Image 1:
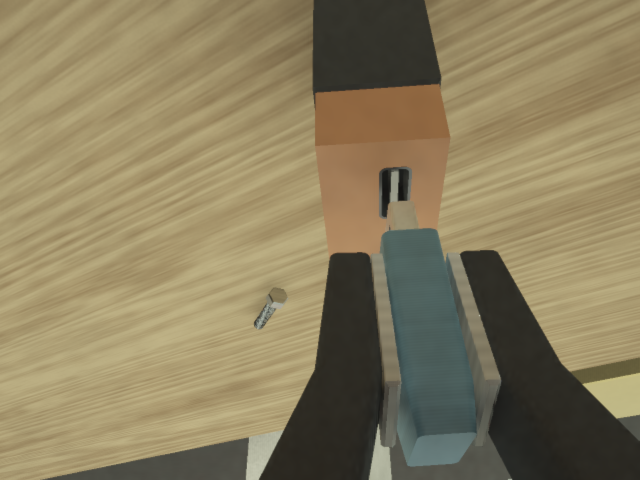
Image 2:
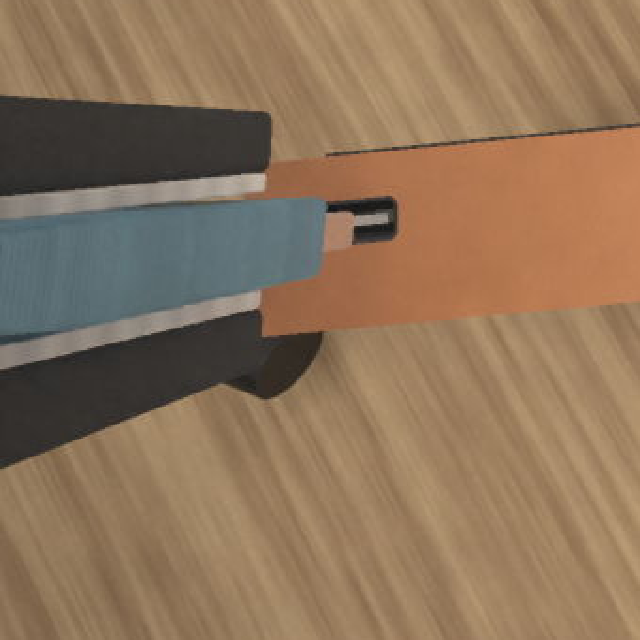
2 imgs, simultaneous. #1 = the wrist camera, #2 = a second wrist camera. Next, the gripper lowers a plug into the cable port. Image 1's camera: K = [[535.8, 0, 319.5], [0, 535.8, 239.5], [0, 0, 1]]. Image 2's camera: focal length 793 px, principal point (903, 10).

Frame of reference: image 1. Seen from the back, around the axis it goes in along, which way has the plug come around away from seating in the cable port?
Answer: Clockwise
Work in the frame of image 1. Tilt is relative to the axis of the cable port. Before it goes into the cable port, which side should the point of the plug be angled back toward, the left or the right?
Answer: It should be angled back toward the right.
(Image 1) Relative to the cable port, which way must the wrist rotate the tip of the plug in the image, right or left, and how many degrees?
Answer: Right, 3 degrees
